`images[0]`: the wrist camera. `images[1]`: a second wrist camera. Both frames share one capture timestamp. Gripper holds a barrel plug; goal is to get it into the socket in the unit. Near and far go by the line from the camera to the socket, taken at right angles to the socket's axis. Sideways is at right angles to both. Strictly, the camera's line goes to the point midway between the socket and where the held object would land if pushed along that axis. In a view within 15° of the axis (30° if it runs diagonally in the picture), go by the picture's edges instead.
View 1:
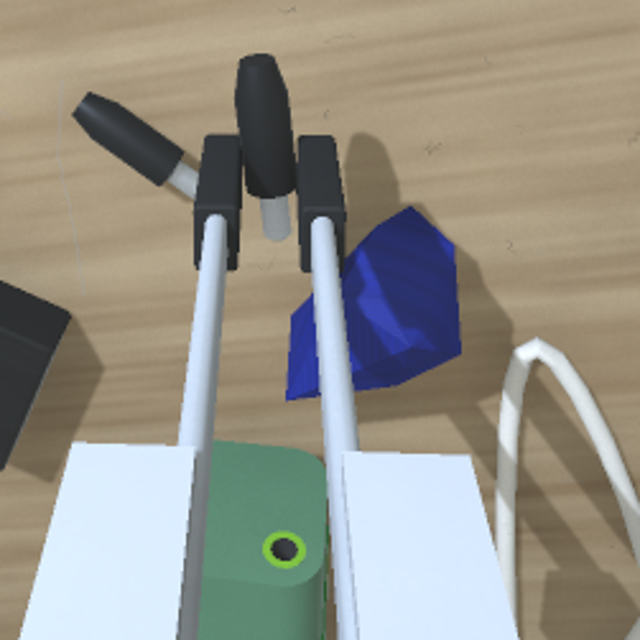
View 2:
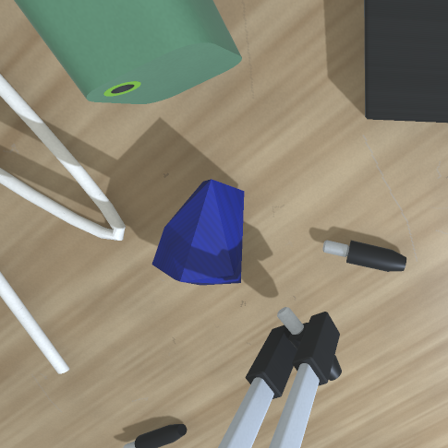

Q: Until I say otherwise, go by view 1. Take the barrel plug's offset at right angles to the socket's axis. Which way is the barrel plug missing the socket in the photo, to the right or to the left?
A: It's missing it to the left.
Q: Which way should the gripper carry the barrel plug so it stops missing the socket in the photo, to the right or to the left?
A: It should carry it to the right.
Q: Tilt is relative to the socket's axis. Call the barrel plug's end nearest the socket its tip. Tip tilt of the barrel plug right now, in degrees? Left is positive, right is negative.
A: -6°
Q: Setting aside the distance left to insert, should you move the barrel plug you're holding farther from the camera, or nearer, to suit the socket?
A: Nearer
